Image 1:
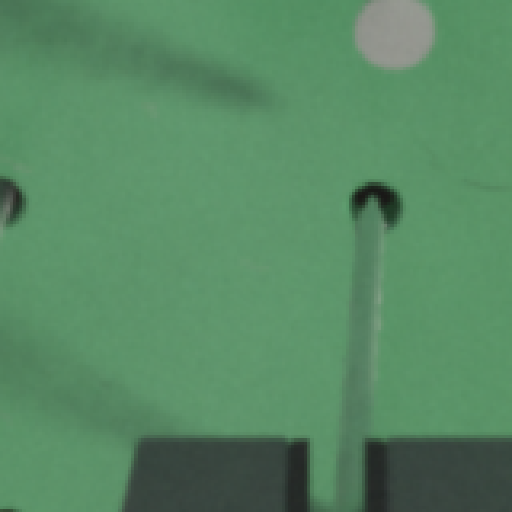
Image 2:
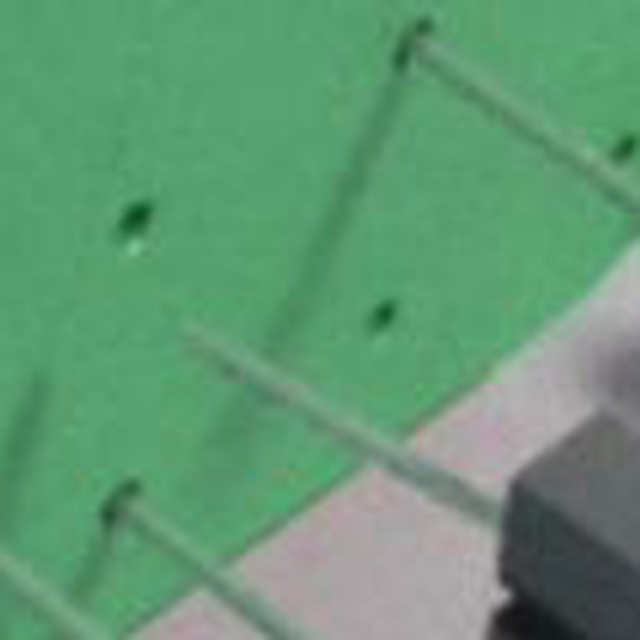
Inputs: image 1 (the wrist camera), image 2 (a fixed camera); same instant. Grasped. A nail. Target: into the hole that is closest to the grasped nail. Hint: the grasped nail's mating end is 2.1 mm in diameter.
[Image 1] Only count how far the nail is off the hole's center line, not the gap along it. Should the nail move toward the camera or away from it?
away
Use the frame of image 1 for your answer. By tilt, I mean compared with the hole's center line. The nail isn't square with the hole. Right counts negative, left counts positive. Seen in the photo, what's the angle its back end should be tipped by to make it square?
-4°
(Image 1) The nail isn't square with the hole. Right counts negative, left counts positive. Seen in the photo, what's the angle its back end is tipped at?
4°
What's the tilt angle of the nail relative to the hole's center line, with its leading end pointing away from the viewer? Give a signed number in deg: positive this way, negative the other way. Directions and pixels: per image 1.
-10
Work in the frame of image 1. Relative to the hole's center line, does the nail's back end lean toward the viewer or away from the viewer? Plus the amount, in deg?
Away, 10°
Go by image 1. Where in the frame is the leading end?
[372, 198]
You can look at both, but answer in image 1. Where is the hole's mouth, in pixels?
[374, 207]
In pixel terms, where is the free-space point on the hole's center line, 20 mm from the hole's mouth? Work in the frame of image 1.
[378, 340]
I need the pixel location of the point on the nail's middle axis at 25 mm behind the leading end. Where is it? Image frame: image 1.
[354, 438]
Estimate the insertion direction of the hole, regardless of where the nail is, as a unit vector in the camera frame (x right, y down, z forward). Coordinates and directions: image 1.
[0.00, -0.26, 0.97]
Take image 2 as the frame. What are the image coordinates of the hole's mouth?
[134, 228]
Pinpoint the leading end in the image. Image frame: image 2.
[165, 321]
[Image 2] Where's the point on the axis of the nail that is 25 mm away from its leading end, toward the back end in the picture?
[463, 498]
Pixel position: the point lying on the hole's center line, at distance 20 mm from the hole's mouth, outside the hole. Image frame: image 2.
[336, 380]
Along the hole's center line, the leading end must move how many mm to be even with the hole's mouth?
7.8 mm
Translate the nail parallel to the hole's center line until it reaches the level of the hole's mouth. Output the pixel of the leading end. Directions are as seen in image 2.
[87, 262]
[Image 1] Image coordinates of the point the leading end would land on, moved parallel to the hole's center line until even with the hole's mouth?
[370, 152]
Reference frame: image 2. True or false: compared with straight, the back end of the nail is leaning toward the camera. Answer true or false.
false
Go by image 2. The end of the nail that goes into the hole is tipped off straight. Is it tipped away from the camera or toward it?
toward
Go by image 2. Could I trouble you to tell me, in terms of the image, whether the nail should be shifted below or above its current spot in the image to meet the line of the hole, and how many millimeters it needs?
Above, 3.9 mm
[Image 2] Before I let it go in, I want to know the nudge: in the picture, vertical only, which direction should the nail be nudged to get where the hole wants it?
Up
